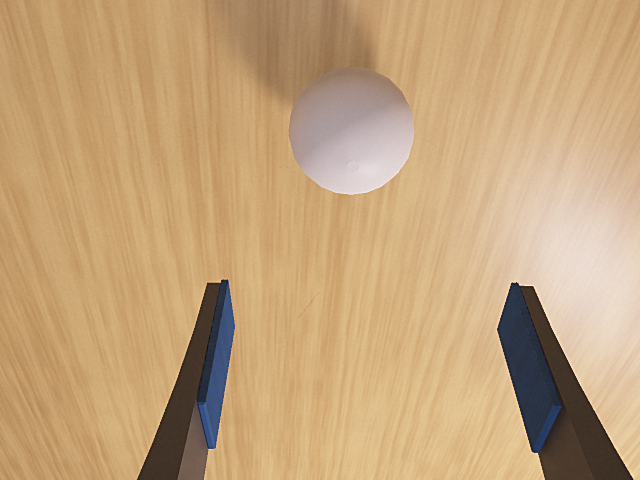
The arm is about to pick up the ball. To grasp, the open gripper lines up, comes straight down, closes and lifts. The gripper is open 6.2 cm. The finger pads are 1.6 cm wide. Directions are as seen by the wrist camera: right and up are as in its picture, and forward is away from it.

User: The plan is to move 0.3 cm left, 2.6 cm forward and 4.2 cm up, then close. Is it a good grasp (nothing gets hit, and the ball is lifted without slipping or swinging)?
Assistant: No.

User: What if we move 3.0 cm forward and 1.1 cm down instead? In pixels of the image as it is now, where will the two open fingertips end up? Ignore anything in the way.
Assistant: (248, 330) and (469, 332)
